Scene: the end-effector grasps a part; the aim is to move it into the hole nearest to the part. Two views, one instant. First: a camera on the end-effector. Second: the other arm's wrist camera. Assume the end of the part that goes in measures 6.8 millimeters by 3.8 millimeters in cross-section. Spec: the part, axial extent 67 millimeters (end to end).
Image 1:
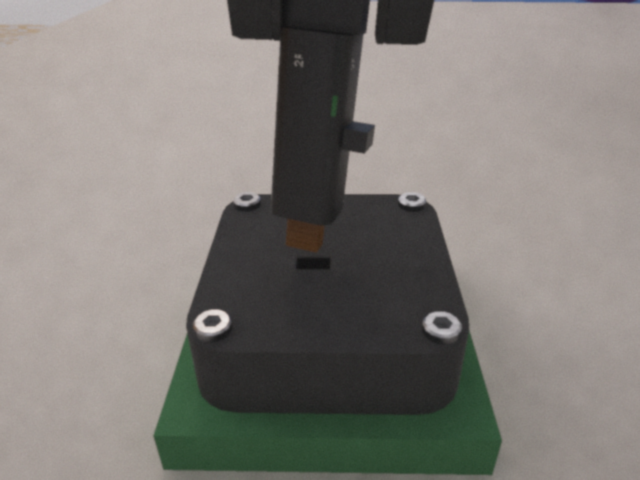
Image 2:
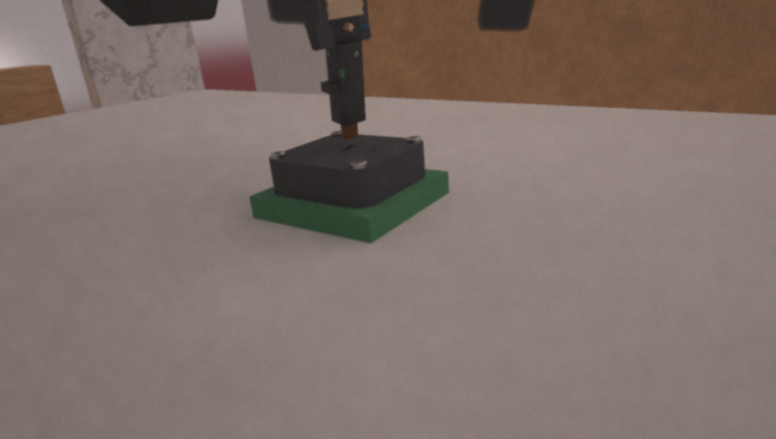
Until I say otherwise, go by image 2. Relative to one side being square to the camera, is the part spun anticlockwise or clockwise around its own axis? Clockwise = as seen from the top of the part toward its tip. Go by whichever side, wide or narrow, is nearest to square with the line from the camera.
anticlockwise

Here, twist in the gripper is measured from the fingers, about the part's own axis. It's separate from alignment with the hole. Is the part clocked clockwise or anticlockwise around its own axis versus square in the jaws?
clockwise

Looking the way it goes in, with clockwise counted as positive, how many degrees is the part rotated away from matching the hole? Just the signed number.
+16

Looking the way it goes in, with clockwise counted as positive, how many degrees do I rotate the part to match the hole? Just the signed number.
-16

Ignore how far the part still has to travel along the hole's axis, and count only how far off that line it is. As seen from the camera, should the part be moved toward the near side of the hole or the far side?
near

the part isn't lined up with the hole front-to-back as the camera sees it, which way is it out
back, away from the camera

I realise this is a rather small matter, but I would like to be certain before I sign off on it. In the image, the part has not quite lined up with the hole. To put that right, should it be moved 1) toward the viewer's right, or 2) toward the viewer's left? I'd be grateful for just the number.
2

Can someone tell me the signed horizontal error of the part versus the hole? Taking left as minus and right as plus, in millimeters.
+1.3 mm

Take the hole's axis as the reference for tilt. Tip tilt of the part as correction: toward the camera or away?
As correction, the tip should be tilted 9° toward the camera.

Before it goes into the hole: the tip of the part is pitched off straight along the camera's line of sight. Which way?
Away from the lens
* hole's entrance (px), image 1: [313, 262]
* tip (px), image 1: [304, 245]
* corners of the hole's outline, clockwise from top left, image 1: [296, 257], [330, 257], [330, 268], [295, 268]
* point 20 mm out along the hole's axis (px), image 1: [311, 176]
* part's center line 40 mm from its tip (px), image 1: [322, 36]
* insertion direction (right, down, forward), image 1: [0.01, 0.83, 0.56]
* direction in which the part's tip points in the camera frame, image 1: [-0.09, 0.89, 0.44]
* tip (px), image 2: [349, 137]
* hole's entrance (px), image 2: [348, 147]
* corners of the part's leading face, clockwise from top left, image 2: [341, 137], [353, 133], [358, 136], [346, 140]
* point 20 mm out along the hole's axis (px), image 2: [342, 101]
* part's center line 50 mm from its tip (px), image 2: [341, 16]
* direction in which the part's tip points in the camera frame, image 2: [0.02, 0.86, 0.51]
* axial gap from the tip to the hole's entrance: 4.2 mm
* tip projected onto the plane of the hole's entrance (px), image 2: [350, 146]
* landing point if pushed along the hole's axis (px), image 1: [304, 262]
